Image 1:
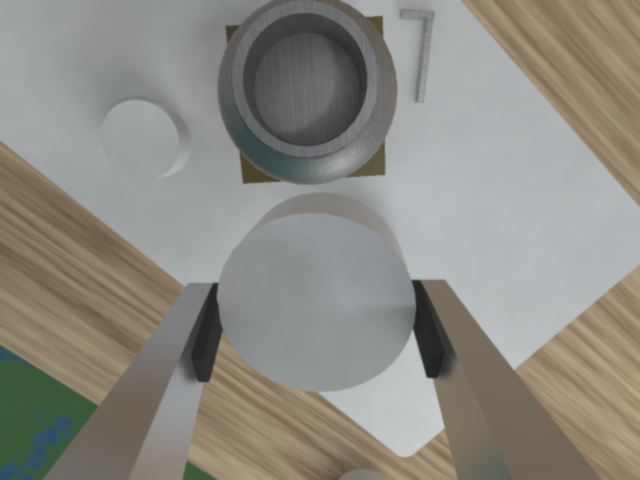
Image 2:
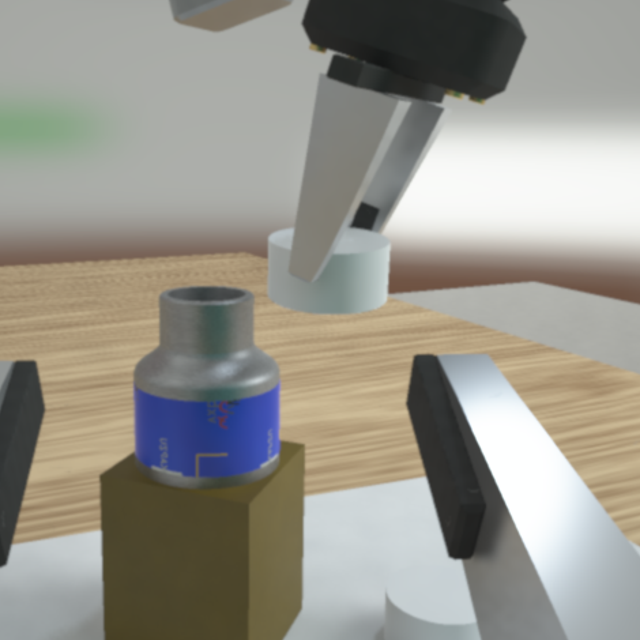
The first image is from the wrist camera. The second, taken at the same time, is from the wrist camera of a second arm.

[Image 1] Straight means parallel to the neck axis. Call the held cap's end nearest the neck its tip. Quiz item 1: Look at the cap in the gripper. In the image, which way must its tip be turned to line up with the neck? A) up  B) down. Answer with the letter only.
B
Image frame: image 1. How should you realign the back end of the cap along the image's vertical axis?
Tilt it up
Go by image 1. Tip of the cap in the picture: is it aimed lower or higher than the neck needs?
higher
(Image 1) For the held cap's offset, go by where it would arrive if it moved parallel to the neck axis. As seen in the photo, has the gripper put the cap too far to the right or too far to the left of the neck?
It has put it too far to the right.
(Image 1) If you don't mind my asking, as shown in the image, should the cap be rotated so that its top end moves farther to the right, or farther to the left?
Its top end should move 6° farther to the right.
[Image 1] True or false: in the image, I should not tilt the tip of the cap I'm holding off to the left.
False
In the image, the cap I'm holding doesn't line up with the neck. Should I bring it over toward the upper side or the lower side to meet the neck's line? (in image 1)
upper
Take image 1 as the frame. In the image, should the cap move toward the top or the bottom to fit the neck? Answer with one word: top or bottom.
top
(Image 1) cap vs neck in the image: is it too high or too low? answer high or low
low
